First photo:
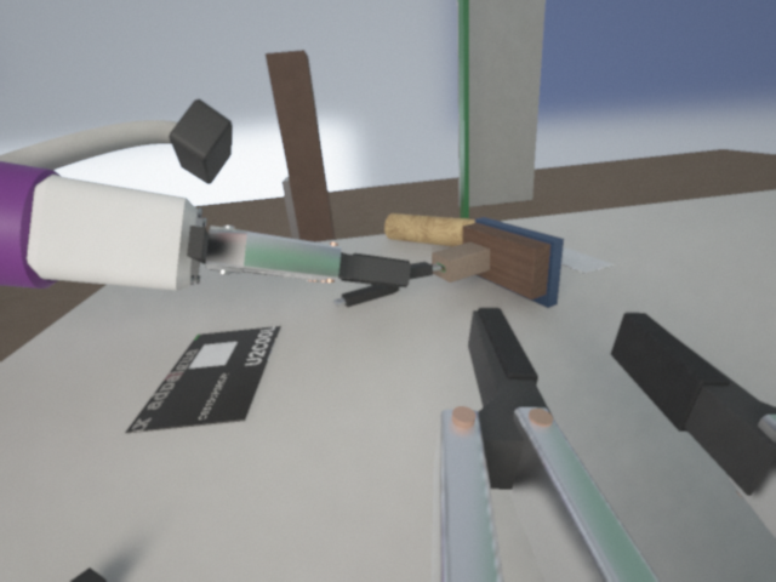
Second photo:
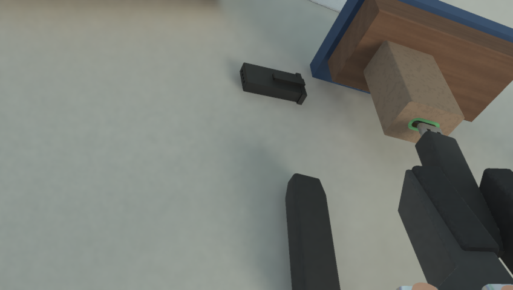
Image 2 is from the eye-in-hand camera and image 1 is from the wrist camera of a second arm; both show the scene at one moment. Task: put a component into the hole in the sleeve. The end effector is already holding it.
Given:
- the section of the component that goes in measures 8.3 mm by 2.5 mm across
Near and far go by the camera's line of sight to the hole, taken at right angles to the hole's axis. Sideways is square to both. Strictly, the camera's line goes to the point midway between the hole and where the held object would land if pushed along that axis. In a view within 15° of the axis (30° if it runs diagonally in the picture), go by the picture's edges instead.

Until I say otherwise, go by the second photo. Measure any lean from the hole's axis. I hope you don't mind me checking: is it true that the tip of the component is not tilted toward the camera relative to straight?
Yes
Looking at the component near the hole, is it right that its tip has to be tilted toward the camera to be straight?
Yes
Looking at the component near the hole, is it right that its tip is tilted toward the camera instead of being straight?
No
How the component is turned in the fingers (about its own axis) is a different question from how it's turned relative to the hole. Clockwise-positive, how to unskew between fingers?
-17°
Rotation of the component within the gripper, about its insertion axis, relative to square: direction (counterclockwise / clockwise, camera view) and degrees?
clockwise, 17°
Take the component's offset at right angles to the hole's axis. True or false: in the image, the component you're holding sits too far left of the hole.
False
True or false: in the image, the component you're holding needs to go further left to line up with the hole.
True
